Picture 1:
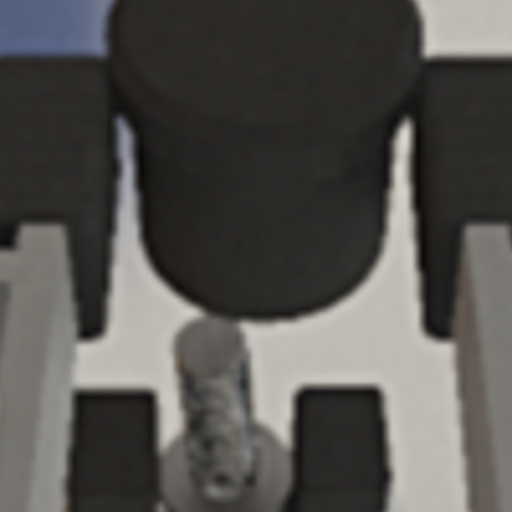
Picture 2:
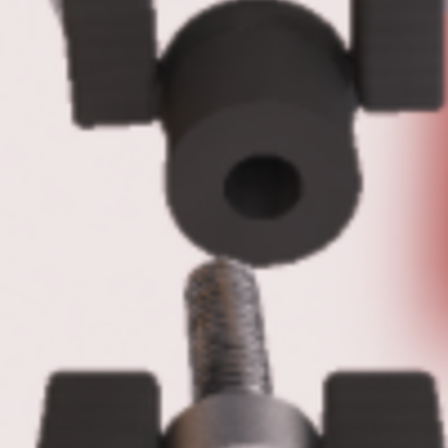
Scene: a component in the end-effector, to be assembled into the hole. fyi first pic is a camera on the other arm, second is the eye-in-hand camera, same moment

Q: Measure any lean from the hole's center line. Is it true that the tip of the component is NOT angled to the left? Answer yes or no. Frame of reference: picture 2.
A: no

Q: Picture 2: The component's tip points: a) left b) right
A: a
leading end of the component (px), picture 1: (210, 343)
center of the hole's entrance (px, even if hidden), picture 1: (263, 221)
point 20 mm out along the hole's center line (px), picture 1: (261, 345)
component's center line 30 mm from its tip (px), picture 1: (227, 489)
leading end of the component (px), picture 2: (221, 286)
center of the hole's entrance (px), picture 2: (263, 187)
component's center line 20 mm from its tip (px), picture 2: (234, 413)
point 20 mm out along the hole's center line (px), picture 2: (270, 290)
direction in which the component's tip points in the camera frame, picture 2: [-0.07, -0.64, 0.76]
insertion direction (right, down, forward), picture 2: [-0.02, -0.64, 0.77]
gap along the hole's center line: 0.0192 m
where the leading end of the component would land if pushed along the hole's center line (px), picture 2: (218, 187)
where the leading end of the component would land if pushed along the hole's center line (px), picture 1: (206, 223)

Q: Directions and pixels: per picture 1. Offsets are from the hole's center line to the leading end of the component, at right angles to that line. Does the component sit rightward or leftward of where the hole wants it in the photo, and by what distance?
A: Leftward, 5.2 mm
